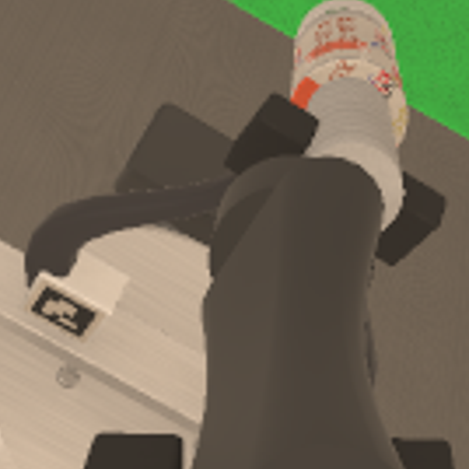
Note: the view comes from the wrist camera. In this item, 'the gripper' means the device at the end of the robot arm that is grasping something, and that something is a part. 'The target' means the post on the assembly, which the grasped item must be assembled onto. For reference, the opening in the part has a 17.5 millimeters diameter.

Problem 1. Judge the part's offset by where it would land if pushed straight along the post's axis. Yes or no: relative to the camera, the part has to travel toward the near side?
Yes

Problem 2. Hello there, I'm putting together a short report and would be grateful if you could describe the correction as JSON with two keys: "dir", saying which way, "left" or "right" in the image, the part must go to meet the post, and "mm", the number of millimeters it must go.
{"dir": "right", "mm": 9.0}
